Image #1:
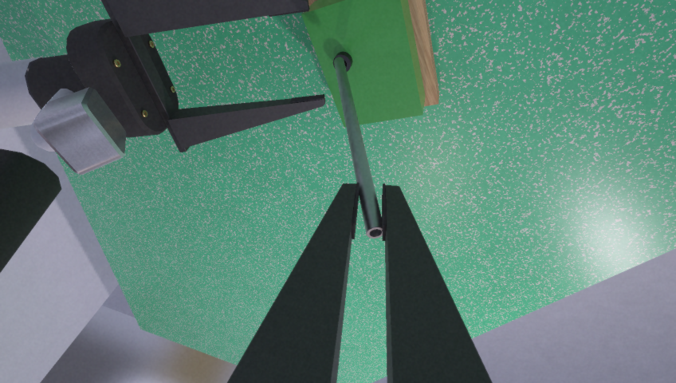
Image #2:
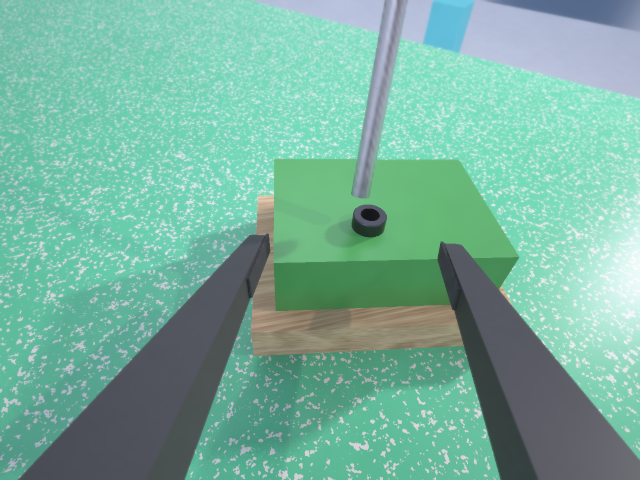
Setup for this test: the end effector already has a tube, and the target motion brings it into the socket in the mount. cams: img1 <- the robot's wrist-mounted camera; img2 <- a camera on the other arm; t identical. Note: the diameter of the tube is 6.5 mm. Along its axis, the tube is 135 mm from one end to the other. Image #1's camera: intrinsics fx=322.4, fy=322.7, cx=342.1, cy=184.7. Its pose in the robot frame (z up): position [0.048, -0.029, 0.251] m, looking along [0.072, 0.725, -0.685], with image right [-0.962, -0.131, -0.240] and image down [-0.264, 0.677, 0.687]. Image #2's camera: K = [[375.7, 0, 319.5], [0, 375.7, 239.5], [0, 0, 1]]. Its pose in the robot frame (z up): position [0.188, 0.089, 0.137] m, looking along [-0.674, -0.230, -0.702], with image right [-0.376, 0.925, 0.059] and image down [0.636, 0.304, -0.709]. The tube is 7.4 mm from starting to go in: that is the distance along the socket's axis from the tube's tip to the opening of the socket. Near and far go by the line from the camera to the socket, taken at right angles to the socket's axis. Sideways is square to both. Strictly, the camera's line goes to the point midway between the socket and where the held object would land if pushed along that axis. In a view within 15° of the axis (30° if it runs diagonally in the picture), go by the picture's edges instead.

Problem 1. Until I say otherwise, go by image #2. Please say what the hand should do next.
Tilt the tube's tail end 20 degrees to the near side, pivoting on its tip. Shift the tube 4.7 mm right. Then guide it straight in.
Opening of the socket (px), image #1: (341, 64)
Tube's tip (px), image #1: (339, 62)
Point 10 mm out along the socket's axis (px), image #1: (337, 70)
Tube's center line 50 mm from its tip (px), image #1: (347, 102)
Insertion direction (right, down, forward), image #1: [0.24, -0.69, 0.69]
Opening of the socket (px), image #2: (370, 214)
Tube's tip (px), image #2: (360, 195)
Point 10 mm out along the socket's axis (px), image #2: (374, 192)
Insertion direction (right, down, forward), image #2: [-0.06, 0.71, 0.70]
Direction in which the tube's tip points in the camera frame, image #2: [-0.13, 0.90, 0.43]
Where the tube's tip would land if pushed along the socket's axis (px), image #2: (357, 211)
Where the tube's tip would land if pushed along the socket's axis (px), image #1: (341, 57)

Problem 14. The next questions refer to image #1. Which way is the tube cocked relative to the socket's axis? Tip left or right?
Left

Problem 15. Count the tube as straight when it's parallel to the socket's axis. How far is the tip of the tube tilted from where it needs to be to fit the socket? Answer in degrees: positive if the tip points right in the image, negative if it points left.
-17°
